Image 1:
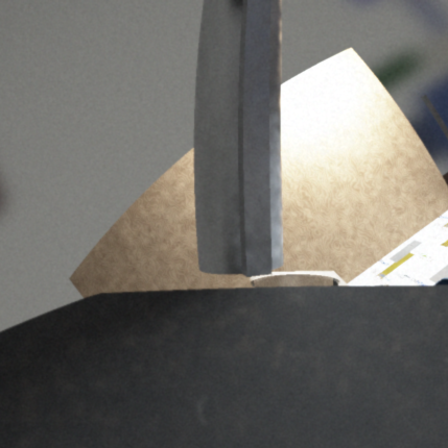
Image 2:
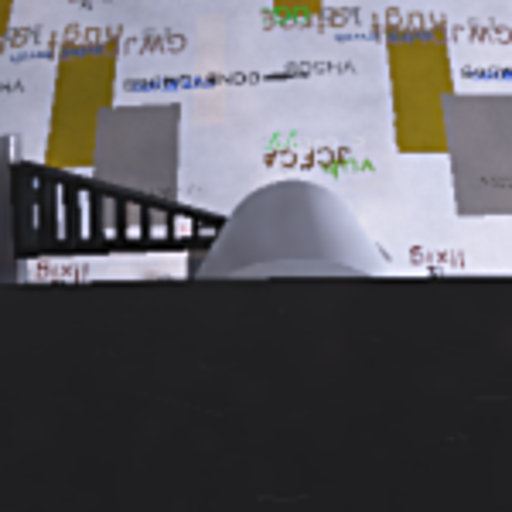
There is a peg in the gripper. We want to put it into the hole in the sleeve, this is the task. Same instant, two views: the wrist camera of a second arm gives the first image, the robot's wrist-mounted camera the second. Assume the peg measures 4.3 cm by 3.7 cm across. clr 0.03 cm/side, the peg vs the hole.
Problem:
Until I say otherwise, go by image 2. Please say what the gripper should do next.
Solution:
Swing the peg's rear end 2.9° right, pivoting on its leading end. Turn it 24.2° clockwise, as seen from its rear end. Move the peg 23.6 mm down in the image. Then slide it straight in.
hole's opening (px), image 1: (295, 281)
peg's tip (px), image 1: (241, 265)
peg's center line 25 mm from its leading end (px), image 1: (238, 207)
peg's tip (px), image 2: (292, 251)
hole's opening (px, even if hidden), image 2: (289, 335)
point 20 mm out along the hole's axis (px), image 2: (293, 353)
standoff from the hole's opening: 7.7 mm
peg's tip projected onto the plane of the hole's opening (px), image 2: (291, 247)
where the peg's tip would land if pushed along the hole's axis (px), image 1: (242, 282)
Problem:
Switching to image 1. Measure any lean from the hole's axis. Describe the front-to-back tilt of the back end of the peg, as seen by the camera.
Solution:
Leaning toward the camera
